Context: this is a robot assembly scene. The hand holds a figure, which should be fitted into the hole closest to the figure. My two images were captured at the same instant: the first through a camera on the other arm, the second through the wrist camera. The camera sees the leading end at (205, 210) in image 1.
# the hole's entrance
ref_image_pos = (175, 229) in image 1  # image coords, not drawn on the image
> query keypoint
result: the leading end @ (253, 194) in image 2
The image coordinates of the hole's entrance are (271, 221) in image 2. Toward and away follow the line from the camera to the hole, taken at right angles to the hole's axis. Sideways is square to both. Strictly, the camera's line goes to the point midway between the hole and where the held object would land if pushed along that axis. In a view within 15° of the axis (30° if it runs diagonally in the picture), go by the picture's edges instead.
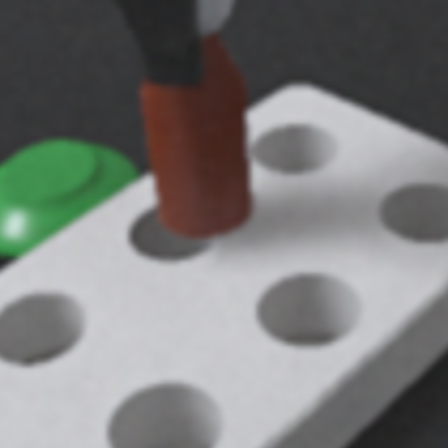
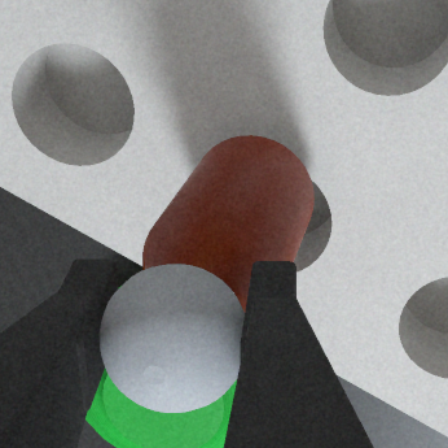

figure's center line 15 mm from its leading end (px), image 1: (200, 156)
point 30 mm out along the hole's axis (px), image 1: (158, 123)
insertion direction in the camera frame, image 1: [0.06, 0.73, 0.68]
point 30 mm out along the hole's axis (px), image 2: (246, 293)
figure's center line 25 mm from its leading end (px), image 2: (223, 248)
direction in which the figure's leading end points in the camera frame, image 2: [0.14, -0.45, 0.88]
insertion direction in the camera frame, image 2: [0.11, -0.47, 0.88]
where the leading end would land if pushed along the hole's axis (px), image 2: (257, 185)
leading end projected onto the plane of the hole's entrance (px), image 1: (207, 225)
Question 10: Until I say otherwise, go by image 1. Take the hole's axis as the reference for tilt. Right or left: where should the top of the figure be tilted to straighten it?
left
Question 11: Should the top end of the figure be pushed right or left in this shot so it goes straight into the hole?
Left.
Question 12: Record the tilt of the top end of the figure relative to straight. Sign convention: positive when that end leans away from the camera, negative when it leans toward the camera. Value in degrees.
2°
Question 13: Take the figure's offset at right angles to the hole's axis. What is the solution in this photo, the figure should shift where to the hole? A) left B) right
A
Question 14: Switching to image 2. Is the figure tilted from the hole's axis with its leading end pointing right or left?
right
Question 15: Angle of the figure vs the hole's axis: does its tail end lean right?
no
